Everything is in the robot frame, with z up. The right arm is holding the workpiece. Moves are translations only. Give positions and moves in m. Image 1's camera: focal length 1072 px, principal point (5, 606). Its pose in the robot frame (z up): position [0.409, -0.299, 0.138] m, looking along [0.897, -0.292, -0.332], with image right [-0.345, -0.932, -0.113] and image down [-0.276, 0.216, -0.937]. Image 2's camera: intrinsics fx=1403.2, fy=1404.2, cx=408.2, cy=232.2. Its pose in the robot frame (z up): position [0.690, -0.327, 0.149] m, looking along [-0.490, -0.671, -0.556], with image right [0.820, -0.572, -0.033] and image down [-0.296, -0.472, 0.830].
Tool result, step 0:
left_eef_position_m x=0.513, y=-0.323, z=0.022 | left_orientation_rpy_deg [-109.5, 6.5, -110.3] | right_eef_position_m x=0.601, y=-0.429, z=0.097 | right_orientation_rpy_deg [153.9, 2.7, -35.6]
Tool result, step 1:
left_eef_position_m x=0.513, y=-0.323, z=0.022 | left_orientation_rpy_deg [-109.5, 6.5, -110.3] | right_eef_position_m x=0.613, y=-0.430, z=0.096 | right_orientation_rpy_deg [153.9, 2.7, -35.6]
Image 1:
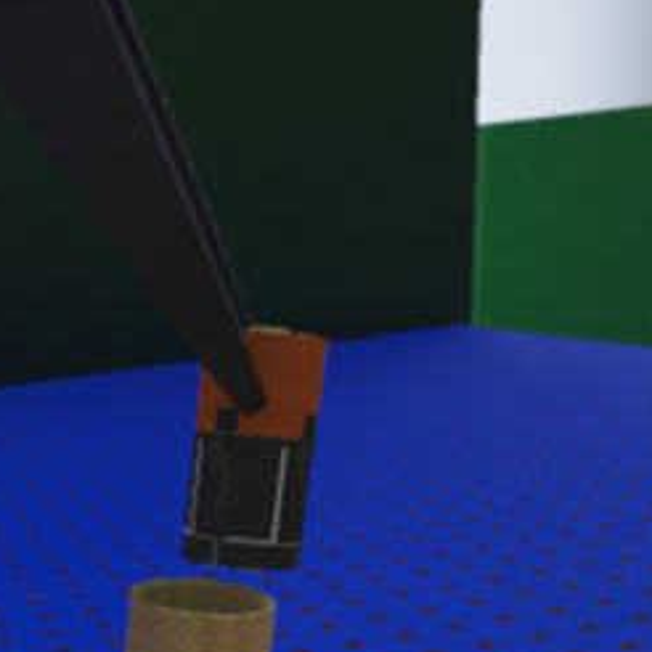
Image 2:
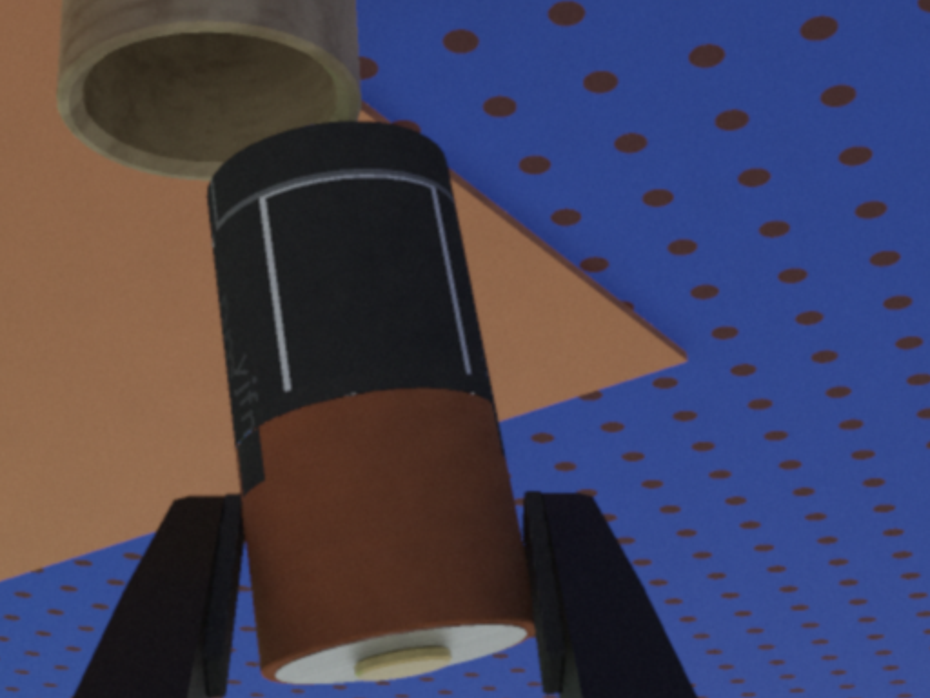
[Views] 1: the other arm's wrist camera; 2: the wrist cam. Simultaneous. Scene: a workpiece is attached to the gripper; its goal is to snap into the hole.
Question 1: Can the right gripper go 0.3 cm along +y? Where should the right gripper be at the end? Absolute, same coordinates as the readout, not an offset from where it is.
x=0.613, y=-0.427, z=0.096

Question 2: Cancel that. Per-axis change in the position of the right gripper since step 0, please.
x=0.012, y=-0.001, z=-0.001
